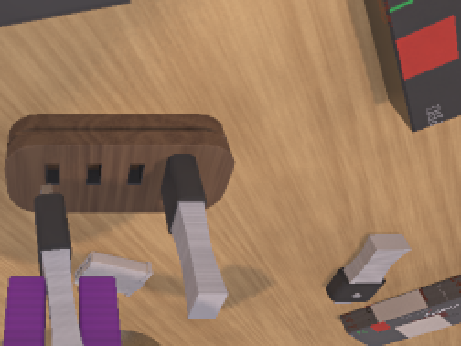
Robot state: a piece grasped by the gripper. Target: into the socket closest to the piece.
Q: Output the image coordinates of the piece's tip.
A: (46, 192)
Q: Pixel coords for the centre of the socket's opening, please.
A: (52, 174)
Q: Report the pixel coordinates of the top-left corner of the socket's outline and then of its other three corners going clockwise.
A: (45, 164), (58, 164), (58, 183), (46, 183)
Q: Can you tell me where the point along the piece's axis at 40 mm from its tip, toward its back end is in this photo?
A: (62, 319)
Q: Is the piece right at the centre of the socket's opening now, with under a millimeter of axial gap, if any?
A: no
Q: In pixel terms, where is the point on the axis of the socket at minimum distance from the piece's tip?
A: (52, 194)
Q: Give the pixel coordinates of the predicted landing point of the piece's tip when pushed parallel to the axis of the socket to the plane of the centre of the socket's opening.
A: (47, 172)
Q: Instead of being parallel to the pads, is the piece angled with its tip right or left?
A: left
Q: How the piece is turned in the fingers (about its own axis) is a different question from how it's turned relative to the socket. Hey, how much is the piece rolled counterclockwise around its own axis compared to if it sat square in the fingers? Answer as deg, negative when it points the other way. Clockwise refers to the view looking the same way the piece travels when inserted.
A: 0
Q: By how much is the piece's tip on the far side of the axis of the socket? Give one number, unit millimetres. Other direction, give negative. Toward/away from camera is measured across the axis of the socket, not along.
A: -0.7
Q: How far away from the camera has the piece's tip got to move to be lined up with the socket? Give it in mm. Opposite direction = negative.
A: +0.7
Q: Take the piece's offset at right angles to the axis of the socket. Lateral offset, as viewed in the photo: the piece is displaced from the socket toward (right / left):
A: Left
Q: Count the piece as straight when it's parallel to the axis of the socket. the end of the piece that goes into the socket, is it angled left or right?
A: left
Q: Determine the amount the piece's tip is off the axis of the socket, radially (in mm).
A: 1.8 mm
